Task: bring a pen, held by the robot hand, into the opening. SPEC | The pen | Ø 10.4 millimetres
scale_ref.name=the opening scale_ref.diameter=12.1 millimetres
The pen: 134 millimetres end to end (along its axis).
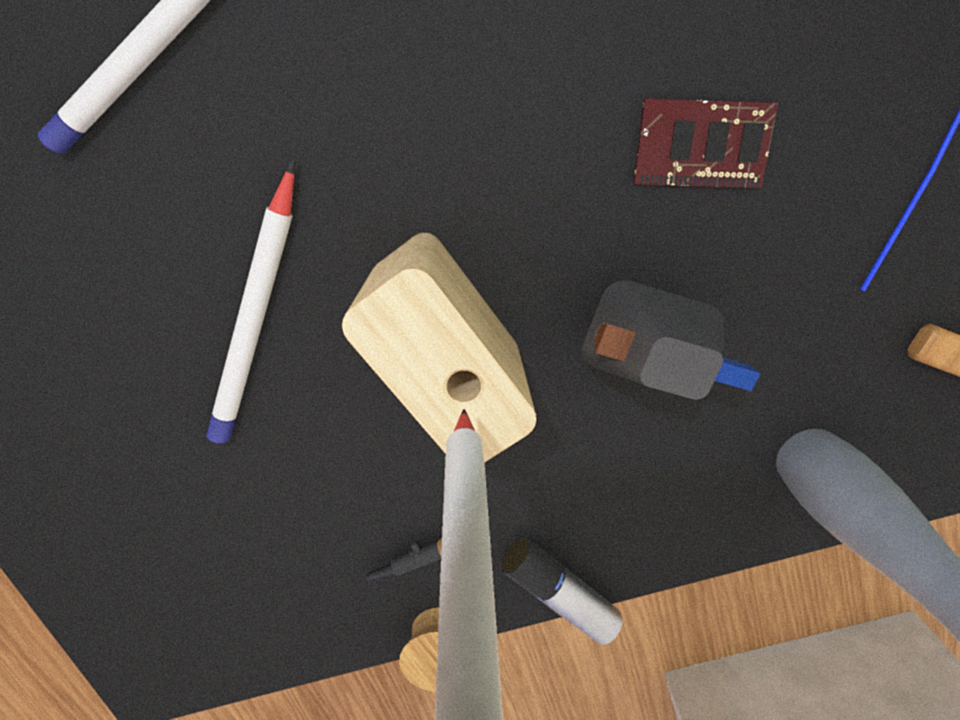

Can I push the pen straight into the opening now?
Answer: Yes. It's lined up and straight, so guide it straight in.
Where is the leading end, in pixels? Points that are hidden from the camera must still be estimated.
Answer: (464, 410)
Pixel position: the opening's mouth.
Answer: (463, 387)
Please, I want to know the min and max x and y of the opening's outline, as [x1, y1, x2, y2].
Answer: [446, 371, 481, 403]
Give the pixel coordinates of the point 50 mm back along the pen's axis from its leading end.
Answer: (465, 503)
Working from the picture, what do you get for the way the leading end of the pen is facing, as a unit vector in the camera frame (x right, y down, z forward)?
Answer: [-0.02, -0.36, 0.93]
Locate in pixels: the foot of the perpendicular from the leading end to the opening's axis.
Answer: (464, 410)
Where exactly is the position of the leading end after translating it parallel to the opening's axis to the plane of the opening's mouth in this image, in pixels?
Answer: (463, 387)
